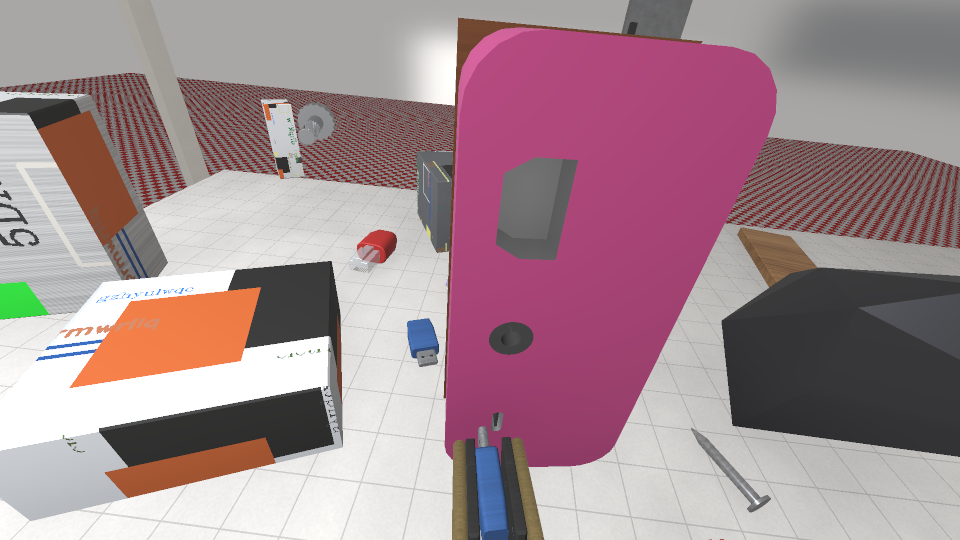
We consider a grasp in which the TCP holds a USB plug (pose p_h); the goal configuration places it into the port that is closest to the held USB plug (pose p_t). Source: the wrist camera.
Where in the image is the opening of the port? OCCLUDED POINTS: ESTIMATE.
(496, 421)

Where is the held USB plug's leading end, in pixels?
(482, 434)

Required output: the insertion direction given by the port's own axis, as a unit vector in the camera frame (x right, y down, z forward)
[-0.05, -0.56, 0.83]

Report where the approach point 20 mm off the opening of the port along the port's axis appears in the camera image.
(504, 497)

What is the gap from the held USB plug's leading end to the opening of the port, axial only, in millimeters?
2 mm

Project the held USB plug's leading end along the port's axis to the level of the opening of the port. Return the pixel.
(481, 426)

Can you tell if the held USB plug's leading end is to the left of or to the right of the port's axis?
Left

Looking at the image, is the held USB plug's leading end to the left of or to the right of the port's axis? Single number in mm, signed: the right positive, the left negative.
-4

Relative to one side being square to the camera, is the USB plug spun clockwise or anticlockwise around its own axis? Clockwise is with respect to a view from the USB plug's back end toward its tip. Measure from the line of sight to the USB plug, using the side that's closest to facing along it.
Clockwise

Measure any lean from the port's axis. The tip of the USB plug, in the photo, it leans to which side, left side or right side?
left

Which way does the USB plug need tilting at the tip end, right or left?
Right

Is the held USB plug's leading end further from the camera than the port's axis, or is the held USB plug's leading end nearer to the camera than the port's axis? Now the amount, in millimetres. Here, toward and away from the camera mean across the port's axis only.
Further, 2 mm

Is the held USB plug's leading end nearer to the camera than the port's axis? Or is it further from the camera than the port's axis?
Further

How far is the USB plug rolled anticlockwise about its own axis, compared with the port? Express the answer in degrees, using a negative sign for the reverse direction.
4

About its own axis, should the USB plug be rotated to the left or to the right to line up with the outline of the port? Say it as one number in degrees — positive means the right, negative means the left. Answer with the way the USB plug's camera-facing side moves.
4
